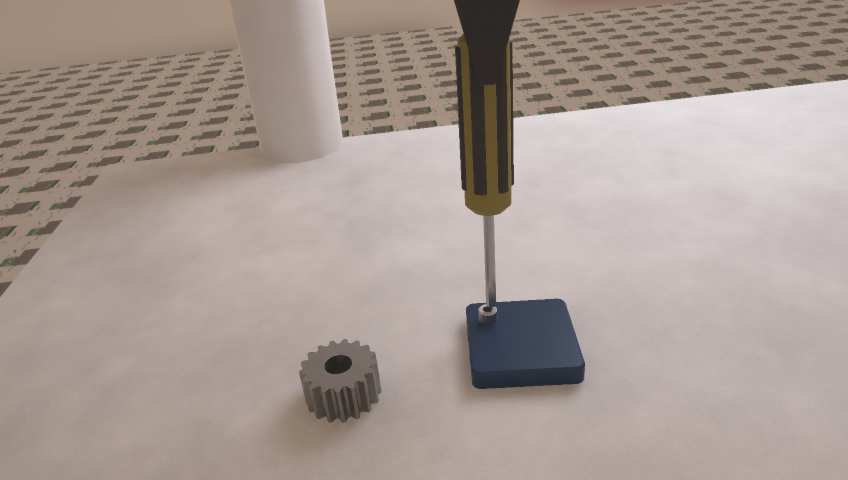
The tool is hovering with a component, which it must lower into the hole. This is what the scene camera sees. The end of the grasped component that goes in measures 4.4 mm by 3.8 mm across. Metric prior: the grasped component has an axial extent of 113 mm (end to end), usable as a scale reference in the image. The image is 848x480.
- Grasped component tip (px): [491, 305]
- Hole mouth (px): [487, 309]
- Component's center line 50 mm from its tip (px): [488, 195]
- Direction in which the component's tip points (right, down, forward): [0.07, 0.91, 0.41]

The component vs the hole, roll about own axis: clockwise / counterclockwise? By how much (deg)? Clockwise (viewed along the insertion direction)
Unclear from this view: somewhere between 28.0 deg clockwise and 10.0 deg counterclockwise. I'd look again from closer, or from another side.
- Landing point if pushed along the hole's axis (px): [491, 308]
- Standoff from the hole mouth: 2 mm
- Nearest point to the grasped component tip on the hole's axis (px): [487, 306]

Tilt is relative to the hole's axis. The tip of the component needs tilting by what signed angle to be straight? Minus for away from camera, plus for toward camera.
-5.8°
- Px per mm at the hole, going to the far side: 1.4
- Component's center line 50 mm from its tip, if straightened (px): [488, 201]
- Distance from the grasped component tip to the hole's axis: 2 mm
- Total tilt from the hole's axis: 5.8 deg
